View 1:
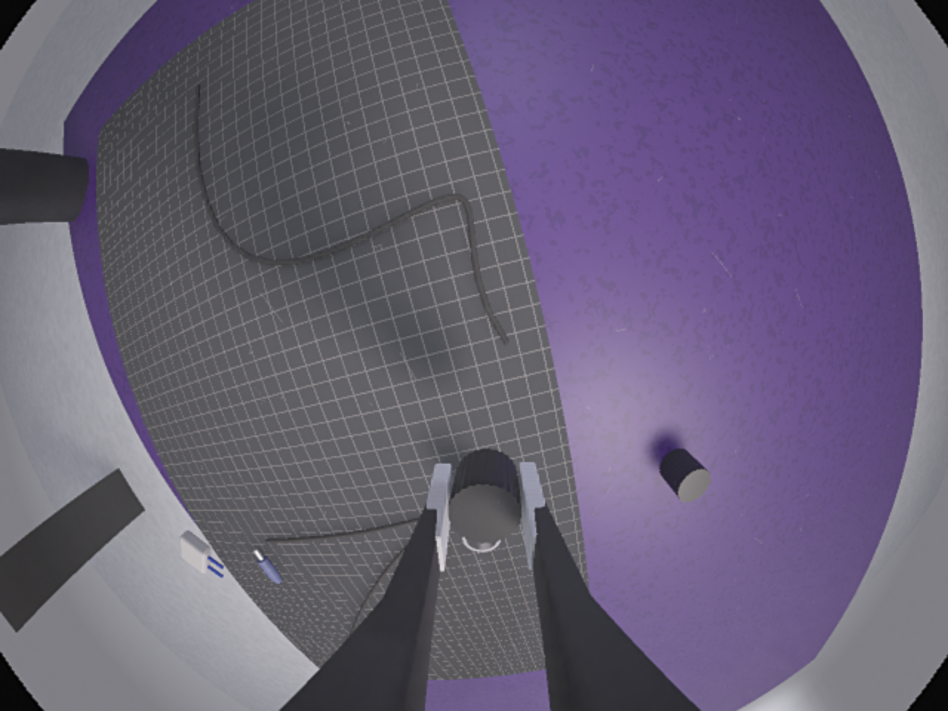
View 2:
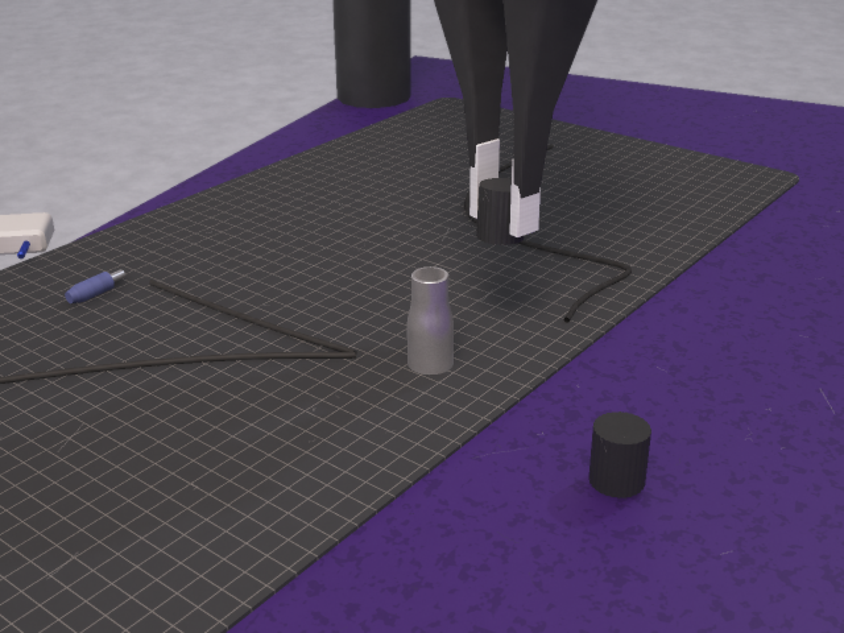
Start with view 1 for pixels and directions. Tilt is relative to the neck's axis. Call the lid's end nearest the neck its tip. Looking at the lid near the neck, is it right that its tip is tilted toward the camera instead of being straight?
No

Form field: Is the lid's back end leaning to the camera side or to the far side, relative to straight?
The back end leans 5° to the camera side.

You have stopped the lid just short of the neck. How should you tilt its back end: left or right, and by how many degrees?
Right, 2°

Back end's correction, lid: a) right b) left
a

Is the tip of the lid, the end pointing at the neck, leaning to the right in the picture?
Yes

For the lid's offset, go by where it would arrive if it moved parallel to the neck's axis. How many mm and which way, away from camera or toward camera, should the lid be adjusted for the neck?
42.7 mm away from the camera.

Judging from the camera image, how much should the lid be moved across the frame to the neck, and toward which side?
2.4 mm toward the left

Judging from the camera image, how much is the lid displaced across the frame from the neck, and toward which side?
2.4 mm toward the right
